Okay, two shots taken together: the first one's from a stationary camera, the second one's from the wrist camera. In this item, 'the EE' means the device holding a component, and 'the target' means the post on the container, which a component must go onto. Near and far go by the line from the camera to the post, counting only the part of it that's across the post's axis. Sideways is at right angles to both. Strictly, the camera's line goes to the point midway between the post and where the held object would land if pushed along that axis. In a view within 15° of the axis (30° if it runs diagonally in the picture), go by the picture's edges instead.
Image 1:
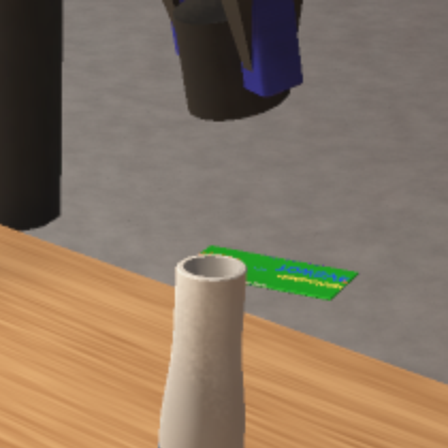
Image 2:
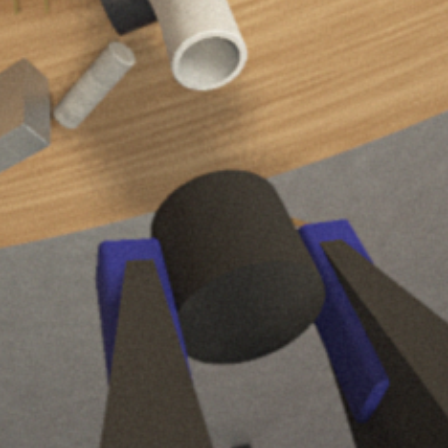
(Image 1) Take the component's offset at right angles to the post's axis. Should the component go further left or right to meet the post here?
left
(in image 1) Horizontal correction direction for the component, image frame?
left
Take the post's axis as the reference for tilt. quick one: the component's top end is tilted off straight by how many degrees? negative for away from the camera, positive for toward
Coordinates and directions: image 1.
+6°
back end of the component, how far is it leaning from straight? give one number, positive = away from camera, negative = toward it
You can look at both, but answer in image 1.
-6°
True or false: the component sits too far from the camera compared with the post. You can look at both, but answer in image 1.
False
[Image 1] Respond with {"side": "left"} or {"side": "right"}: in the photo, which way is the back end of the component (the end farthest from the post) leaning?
{"side": "left"}
